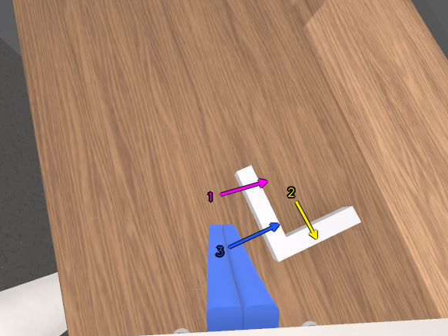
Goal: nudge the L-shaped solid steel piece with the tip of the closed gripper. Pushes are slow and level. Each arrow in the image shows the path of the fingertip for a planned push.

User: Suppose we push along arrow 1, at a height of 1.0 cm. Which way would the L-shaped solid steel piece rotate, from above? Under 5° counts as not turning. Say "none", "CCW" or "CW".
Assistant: CW
